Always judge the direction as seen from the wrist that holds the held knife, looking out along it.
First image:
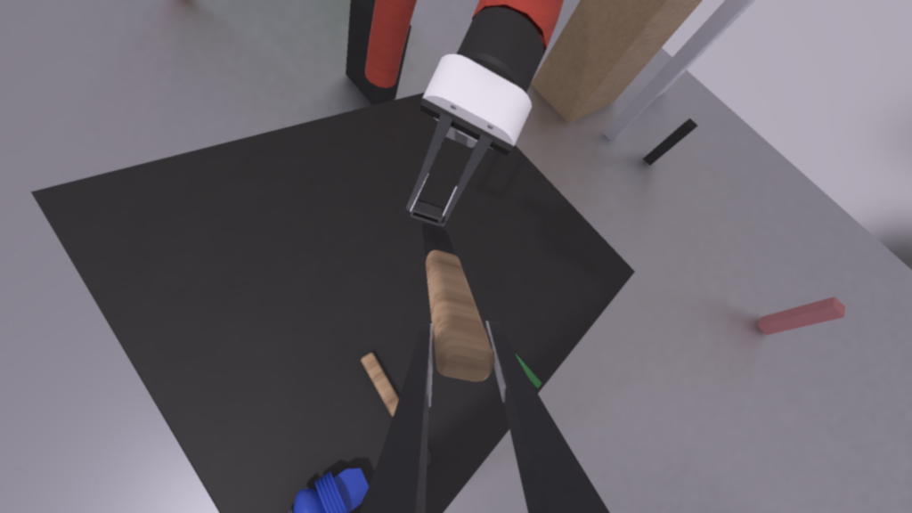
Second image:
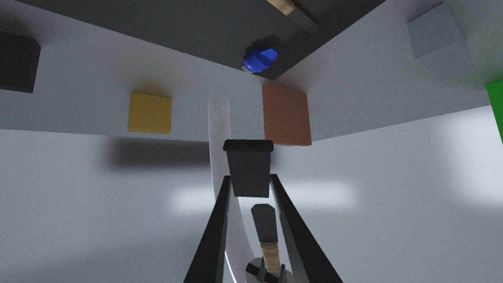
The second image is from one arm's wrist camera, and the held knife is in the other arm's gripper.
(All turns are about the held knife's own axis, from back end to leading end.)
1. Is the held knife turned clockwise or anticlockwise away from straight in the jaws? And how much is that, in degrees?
Clockwise, 21°

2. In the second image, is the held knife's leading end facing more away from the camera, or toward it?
Toward

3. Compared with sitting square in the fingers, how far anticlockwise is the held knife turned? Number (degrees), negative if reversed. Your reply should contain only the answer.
-21
